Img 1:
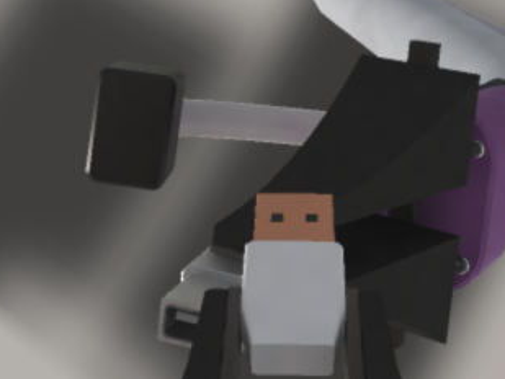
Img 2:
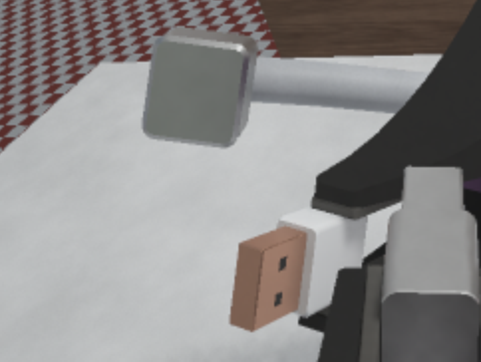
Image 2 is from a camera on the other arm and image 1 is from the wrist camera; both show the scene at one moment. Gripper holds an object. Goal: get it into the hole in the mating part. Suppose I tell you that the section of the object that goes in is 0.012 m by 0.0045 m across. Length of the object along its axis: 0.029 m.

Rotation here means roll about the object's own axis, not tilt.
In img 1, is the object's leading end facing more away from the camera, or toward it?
away

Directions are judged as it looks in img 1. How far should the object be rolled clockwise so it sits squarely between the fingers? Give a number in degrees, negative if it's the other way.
0

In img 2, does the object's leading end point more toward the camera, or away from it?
toward
